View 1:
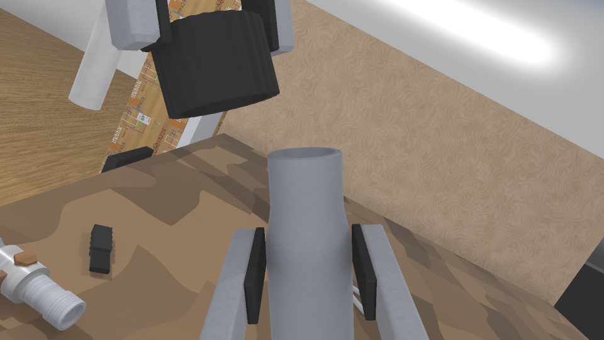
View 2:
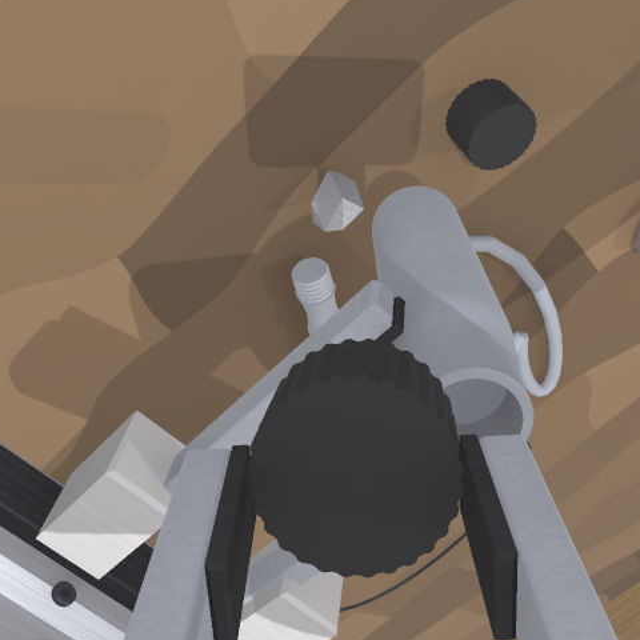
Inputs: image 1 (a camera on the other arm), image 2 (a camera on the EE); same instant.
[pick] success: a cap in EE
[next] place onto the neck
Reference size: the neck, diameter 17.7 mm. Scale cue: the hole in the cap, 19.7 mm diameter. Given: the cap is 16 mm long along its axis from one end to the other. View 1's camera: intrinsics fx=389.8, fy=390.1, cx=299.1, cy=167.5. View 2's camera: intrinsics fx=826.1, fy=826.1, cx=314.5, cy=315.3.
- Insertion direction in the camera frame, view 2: [0.02, -0.41, 0.91]
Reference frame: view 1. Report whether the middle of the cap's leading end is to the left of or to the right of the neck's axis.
Left
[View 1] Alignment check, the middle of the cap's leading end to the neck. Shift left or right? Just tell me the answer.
Right
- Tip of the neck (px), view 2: (472, 423)
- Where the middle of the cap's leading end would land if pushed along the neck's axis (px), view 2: (358, 384)
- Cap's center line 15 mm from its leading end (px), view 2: (354, 476)
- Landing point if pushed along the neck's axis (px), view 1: (230, 159)
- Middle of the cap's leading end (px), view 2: (360, 428)
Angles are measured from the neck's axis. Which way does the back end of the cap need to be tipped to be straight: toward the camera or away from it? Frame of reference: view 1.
The back end needs to be tipped toward the camera.
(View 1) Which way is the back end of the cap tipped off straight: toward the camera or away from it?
The back end is tipped away from the camera.
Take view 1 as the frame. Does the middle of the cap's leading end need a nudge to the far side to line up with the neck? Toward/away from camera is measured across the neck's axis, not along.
Yes
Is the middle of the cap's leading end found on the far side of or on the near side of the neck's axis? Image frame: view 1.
Near side
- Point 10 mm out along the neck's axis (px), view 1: (302, 109)
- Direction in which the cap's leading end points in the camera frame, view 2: [0.10, -0.22, 0.97]
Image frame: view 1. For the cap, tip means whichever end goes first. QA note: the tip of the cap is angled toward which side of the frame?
Right
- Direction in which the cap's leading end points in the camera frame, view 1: [0.24, 0.97, 0.09]
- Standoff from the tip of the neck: 11.7 mm
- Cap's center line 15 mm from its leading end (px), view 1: (207, 35)
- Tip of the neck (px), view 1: (304, 152)
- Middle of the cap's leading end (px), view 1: (225, 105)
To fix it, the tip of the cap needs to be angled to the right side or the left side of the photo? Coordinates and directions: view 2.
It needs to be angled to the left side.
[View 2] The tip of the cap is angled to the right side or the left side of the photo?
It is angled to the right side.
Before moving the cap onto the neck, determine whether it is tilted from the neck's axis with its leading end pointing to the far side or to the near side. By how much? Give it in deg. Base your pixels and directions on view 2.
Far side, 12°
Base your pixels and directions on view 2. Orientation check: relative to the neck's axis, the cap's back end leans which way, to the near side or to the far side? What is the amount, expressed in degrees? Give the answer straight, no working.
Near side, 12°
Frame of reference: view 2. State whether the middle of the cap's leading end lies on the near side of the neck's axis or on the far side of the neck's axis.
Near side
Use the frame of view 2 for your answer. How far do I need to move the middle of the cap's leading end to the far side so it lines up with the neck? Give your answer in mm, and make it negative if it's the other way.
9.5
